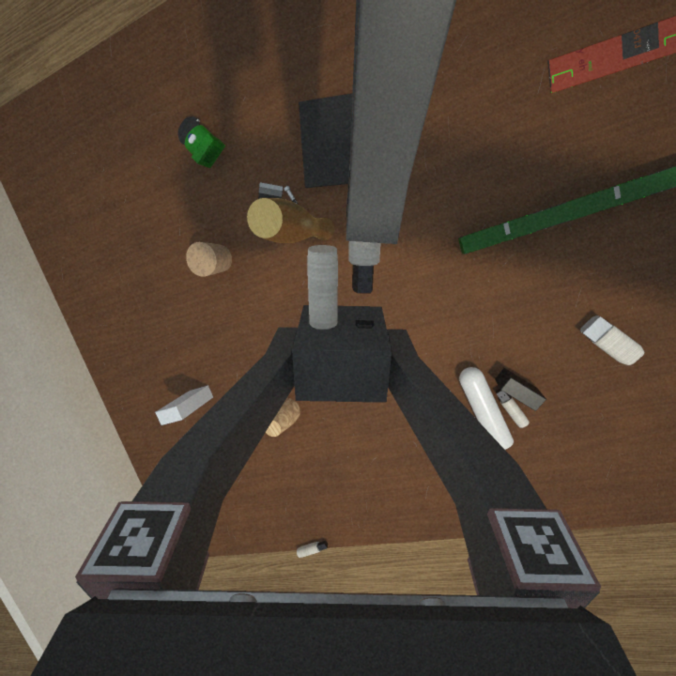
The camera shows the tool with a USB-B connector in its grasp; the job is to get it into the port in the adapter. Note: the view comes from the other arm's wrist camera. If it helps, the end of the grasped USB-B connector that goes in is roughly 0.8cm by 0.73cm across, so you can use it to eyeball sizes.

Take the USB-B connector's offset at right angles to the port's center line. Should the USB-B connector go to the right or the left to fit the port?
It should go to the right.
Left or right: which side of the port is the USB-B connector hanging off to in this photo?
left
